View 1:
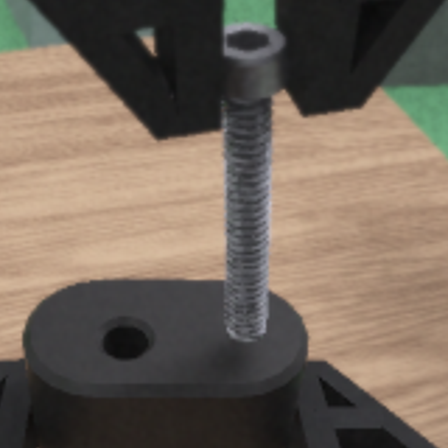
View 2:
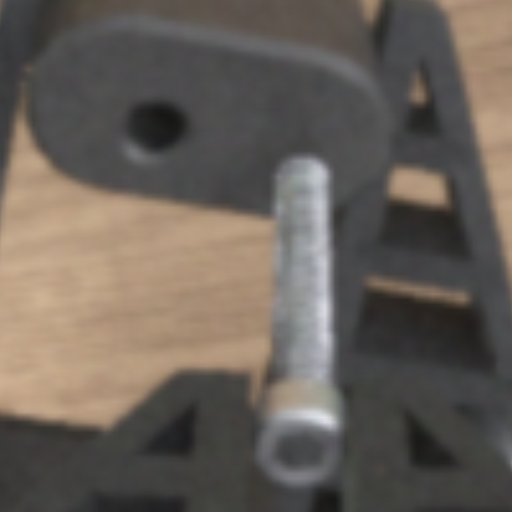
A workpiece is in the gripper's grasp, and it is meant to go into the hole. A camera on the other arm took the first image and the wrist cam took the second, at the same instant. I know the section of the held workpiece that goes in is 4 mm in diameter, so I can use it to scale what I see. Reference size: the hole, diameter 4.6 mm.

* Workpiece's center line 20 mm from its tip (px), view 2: x=300, y=338
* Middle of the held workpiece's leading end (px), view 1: x=246, y=328
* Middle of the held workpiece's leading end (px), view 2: x=302, y=178
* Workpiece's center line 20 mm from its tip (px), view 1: x=247, y=162
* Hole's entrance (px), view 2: x=154, y=132
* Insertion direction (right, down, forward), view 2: [-0.05, -0.68, 0.73]
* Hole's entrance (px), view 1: x=125, y=338
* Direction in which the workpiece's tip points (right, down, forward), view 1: [0.08, 0.59, 0.80]
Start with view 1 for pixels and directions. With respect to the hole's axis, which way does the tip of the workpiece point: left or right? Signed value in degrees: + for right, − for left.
5
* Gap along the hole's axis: 2 mm
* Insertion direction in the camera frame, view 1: [0.00, 0.60, 0.80]
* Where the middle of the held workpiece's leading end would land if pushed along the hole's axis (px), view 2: x=300, y=164
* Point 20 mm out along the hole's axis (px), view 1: x=122, y=174
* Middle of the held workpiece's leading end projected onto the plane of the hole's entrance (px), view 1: x=244, y=342
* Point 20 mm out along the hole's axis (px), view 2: x=155, y=286
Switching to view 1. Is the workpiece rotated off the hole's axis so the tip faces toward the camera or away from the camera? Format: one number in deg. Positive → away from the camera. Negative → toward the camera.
1
